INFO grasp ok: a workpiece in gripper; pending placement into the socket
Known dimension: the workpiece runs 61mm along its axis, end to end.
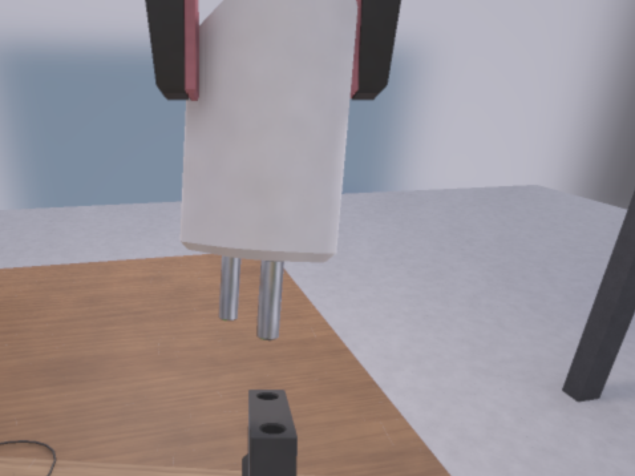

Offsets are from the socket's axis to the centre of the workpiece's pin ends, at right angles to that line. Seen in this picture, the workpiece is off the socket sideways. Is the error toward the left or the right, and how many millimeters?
Toward the left, 5.4 mm
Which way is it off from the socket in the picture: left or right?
Left
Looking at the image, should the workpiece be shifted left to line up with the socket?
No
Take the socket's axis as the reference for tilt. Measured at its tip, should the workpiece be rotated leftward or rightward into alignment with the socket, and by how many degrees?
Rightward, 3°
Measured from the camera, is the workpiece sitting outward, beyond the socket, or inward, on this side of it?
Inward
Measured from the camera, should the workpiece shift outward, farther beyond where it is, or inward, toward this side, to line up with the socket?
Outward
